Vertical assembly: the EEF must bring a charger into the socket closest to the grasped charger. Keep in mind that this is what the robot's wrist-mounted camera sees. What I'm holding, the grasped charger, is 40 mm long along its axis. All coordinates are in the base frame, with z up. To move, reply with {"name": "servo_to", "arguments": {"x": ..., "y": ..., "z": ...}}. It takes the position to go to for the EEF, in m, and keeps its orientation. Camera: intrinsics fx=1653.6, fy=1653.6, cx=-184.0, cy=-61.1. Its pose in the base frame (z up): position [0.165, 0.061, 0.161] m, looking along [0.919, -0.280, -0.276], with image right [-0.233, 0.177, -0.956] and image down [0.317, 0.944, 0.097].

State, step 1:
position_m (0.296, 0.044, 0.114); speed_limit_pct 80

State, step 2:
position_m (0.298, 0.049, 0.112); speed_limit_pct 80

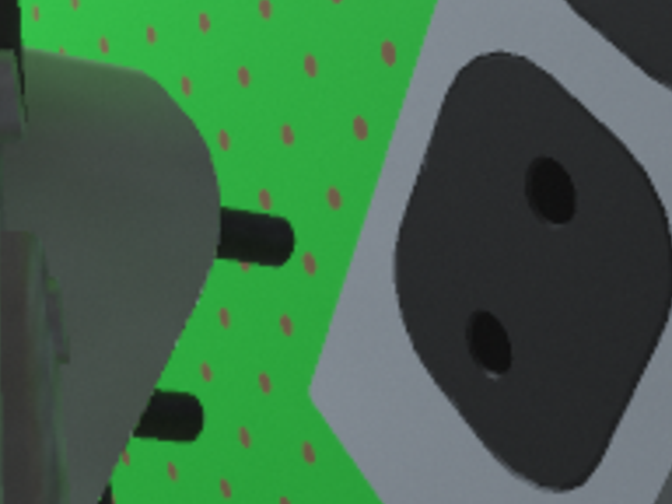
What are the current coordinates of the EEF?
(0.298, 0.049, 0.112)
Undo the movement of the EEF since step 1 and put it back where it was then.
{"name": "servo_to", "arguments": {"x": 0.296, "y": 0.044, "z": 0.114}}
